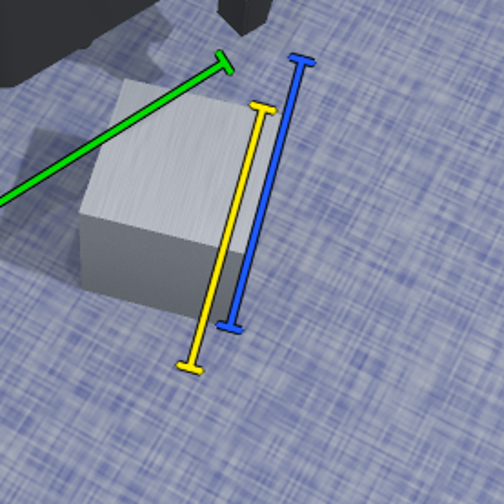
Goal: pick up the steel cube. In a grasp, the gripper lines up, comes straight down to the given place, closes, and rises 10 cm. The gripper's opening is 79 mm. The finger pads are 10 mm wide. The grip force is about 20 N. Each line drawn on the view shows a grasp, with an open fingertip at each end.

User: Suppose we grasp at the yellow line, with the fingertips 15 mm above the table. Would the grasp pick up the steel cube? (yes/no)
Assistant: yes
